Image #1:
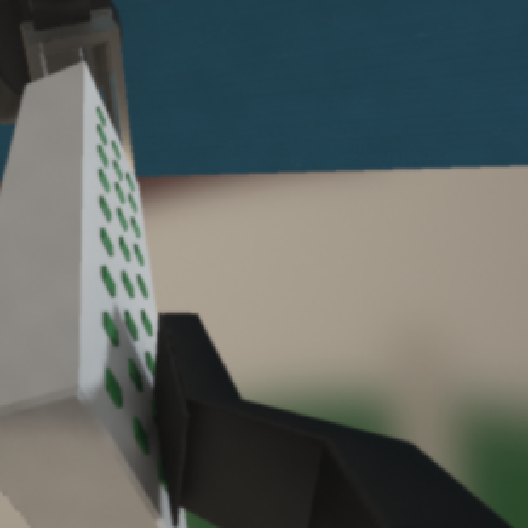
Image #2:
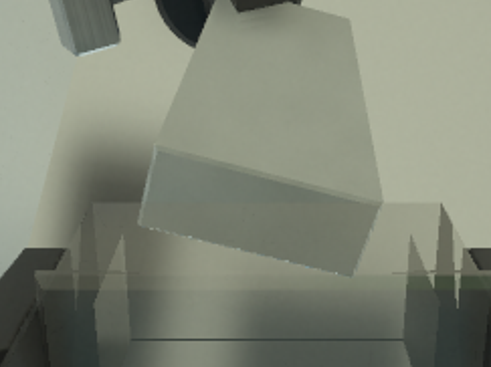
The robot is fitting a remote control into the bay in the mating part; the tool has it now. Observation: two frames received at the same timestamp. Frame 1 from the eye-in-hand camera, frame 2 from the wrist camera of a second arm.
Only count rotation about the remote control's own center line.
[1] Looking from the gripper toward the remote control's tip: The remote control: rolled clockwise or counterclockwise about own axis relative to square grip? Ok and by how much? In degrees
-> 24.2 degrees counterclockwise
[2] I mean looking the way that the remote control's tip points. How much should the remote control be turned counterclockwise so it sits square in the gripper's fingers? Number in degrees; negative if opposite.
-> -24.2
